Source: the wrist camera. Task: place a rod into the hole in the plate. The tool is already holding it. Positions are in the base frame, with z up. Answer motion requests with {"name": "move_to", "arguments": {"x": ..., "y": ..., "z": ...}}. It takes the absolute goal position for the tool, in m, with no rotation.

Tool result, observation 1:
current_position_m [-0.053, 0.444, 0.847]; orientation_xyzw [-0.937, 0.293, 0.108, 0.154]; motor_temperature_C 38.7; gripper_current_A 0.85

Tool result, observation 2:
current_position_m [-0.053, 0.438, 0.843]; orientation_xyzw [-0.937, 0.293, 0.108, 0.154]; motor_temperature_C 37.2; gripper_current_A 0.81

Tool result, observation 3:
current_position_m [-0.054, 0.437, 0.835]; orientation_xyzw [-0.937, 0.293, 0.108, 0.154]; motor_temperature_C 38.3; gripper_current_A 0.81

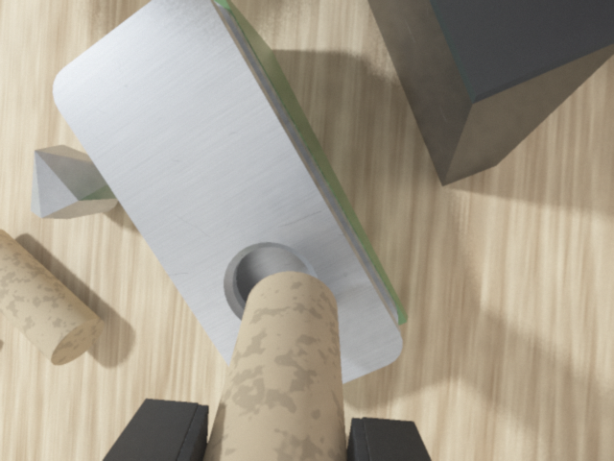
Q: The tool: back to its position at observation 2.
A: {"name": "move_to", "arguments": {"x": -0.053, "y": 0.438, "z": 0.843}}
